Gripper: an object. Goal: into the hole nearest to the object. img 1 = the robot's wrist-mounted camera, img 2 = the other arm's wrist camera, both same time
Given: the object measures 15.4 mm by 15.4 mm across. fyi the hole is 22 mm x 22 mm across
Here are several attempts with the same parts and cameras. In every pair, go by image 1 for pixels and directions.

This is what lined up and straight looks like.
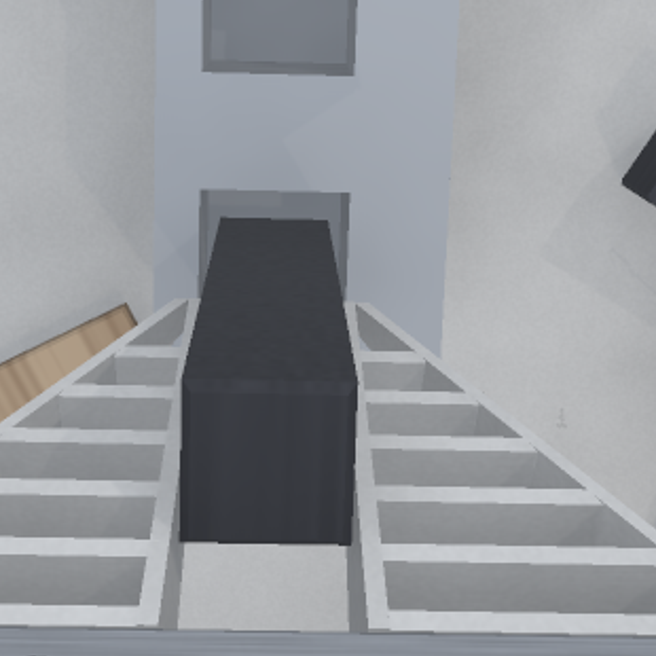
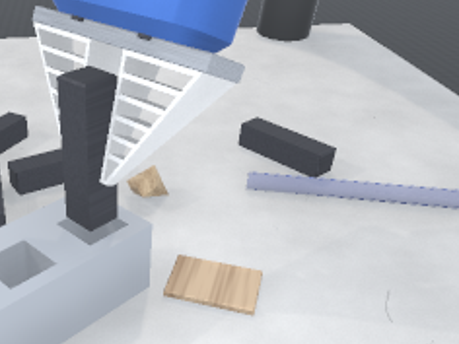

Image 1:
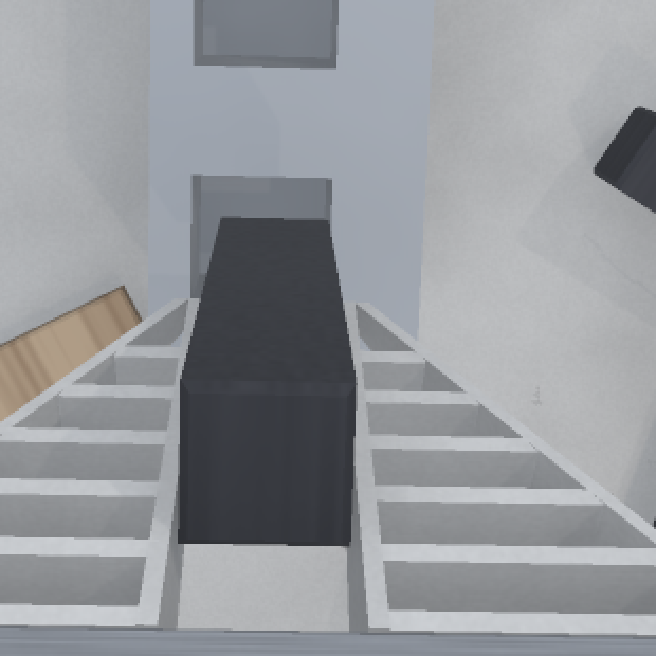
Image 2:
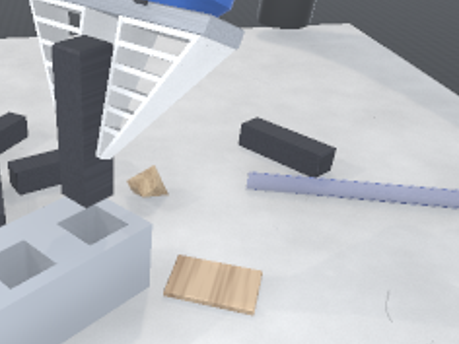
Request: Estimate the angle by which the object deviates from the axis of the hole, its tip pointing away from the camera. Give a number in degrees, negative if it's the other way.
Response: 0

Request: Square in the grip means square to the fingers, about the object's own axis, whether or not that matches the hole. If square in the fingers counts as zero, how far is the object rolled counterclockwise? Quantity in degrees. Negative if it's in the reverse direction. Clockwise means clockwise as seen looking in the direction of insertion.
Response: 0

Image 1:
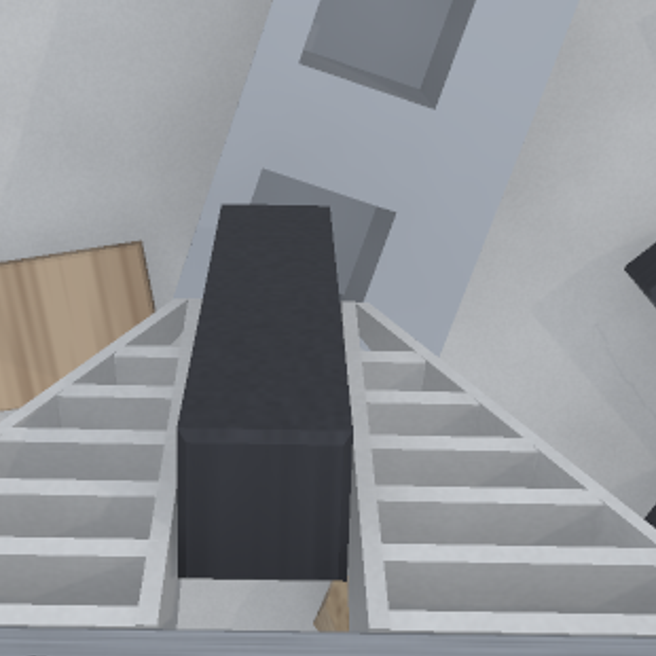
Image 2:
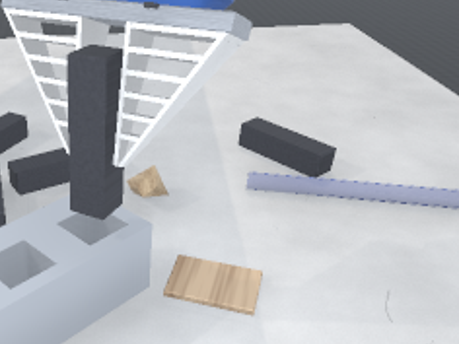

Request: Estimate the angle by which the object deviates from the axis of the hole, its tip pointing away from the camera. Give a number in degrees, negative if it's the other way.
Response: -4

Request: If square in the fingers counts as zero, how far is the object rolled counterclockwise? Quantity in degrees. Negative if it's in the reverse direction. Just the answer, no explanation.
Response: 0

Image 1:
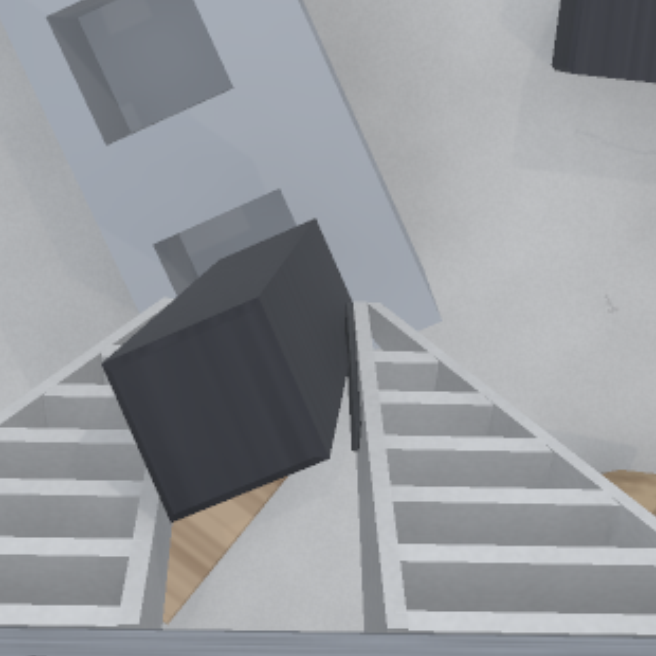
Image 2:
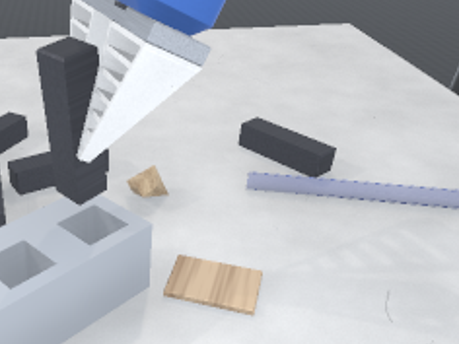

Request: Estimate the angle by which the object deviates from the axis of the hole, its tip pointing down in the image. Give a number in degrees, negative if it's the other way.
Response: 4

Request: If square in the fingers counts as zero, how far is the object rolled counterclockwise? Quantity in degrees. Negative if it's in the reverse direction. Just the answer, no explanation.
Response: 25
